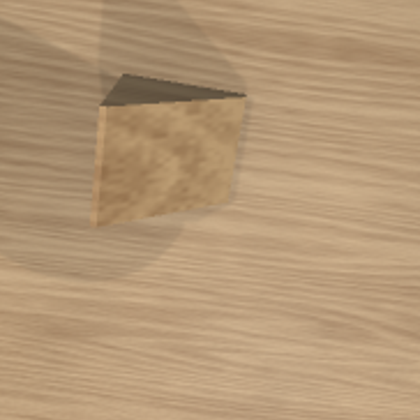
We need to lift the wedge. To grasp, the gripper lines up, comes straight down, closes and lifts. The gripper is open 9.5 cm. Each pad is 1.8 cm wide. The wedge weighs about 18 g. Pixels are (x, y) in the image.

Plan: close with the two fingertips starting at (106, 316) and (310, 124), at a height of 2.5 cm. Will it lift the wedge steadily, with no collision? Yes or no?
No
